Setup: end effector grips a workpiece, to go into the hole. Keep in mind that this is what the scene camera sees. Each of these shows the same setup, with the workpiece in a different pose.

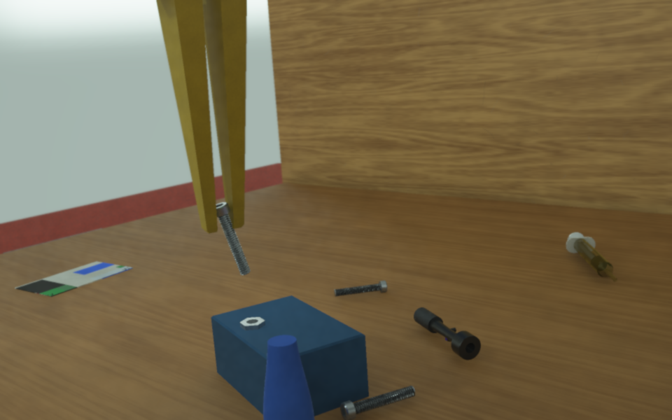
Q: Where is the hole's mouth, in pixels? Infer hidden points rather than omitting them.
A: (252,321)

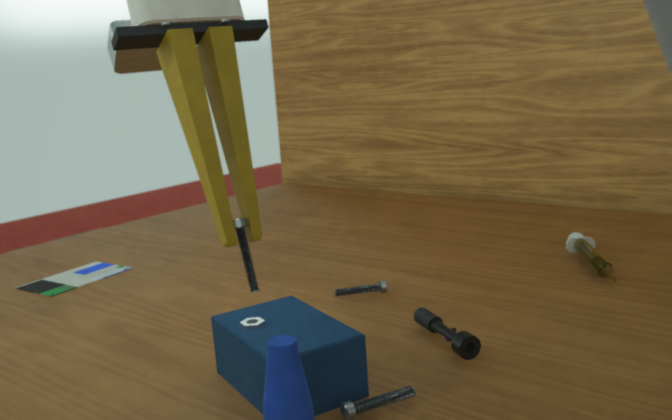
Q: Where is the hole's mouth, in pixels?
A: (252,321)

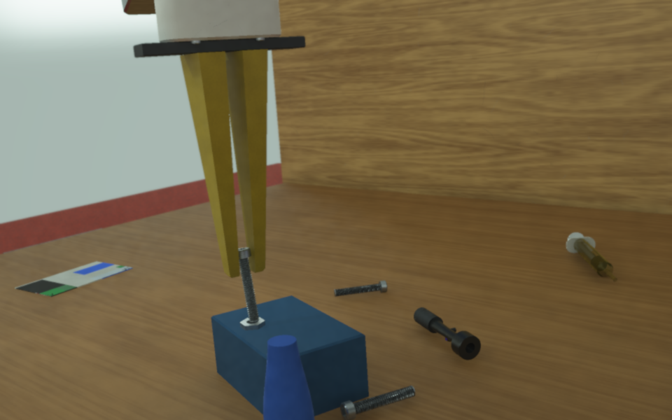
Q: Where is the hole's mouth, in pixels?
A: (252,321)
